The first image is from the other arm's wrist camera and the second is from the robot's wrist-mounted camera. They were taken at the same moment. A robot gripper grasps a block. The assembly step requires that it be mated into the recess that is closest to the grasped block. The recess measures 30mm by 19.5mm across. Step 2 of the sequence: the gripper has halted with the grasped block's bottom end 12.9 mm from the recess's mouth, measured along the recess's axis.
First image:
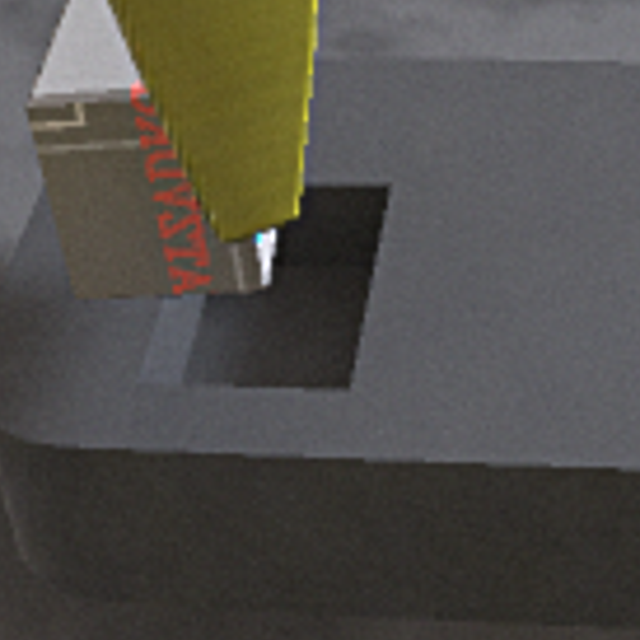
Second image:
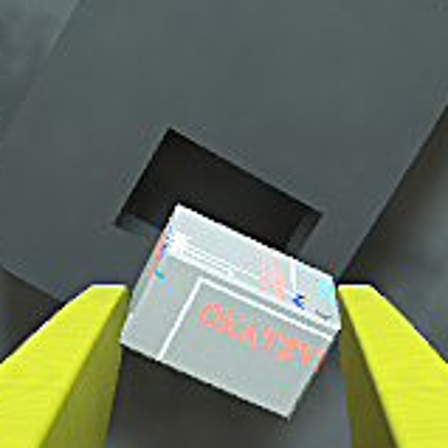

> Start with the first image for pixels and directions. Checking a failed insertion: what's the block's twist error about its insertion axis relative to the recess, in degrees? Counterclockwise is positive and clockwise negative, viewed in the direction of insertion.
4°
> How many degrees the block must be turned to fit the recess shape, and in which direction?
4° clockwise
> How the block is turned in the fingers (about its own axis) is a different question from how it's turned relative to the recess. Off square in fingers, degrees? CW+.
+27°
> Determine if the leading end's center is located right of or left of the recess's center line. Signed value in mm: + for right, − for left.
-6
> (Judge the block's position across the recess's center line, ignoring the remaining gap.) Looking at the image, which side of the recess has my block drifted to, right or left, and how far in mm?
Left, 6 mm
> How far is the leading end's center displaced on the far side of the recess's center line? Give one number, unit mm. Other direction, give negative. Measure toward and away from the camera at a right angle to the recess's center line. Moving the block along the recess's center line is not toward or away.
-4
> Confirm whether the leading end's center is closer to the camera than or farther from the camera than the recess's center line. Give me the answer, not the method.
closer
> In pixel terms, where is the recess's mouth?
[270, 278]
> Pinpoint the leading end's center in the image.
[193, 205]
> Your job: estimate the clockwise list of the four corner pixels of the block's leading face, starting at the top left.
[134, 129], [291, 119], [260, 291], [85, 300]
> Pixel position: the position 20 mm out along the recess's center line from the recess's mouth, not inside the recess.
[245, 106]
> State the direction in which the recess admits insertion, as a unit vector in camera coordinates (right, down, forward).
[0.06, 0.73, 0.68]
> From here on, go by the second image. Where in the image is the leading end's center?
[232, 283]
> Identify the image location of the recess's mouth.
[217, 219]
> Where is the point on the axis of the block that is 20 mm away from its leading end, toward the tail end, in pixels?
[229, 336]
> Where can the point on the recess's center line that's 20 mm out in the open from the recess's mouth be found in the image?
[218, 258]
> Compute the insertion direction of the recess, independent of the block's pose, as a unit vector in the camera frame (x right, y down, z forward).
[-0.04, -0.17, 0.98]
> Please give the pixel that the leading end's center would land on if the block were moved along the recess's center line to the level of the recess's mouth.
[230, 257]
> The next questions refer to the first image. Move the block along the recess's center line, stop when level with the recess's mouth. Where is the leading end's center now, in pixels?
[211, 313]
